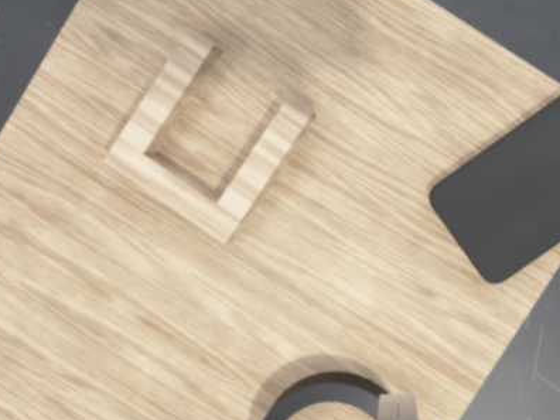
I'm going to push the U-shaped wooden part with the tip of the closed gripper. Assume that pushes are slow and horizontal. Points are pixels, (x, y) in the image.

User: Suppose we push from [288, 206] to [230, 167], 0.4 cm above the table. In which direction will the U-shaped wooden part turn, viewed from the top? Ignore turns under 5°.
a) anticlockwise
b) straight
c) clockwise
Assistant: b
